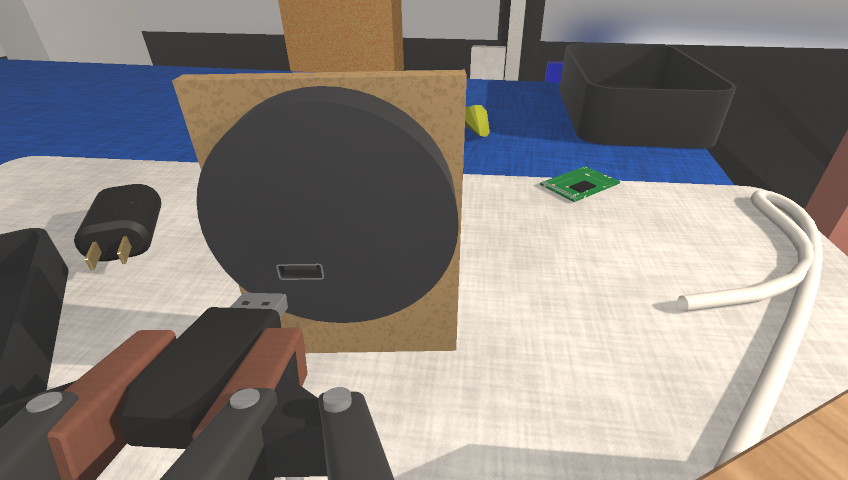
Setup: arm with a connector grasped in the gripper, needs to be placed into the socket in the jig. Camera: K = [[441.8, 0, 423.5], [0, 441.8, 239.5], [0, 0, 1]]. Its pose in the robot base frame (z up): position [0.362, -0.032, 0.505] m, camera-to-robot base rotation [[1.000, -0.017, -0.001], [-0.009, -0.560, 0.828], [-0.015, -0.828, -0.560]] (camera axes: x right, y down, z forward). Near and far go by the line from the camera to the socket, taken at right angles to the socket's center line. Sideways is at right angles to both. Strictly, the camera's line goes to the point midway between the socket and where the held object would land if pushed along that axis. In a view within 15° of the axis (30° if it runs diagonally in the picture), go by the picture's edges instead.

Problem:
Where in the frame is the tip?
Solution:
[265, 300]
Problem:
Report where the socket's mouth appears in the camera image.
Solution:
[300, 271]
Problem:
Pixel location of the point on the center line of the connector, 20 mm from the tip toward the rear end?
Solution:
[230, 343]
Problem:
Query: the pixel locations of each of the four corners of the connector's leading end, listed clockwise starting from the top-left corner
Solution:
[243, 292], [286, 293], [288, 307], [245, 306]
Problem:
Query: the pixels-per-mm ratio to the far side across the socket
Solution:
2.7
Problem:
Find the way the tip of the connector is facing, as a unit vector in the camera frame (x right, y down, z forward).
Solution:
[0.08, -0.37, 0.93]
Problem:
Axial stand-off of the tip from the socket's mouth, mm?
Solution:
11 mm
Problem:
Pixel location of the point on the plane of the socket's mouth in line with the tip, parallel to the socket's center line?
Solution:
[276, 275]
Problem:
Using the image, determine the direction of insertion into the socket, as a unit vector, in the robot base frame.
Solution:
[0.00, 1.00, 0.00]
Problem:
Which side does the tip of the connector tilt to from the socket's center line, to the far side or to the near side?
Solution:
far side
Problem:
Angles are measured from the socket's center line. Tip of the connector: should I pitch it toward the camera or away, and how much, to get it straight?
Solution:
Toward, 9°
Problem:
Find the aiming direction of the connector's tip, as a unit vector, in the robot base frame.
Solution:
[0.08, 0.97, -0.21]
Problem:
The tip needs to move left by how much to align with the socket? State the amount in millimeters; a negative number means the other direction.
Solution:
-6
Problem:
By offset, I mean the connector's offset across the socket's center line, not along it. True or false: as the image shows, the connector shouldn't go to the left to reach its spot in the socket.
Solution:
True
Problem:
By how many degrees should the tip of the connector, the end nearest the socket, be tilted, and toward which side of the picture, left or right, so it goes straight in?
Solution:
10° to the left
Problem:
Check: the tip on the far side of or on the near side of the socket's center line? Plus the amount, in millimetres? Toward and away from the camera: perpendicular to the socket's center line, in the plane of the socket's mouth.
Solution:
4 mm to the far side
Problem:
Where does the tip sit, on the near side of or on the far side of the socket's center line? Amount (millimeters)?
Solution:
4 mm to the far side
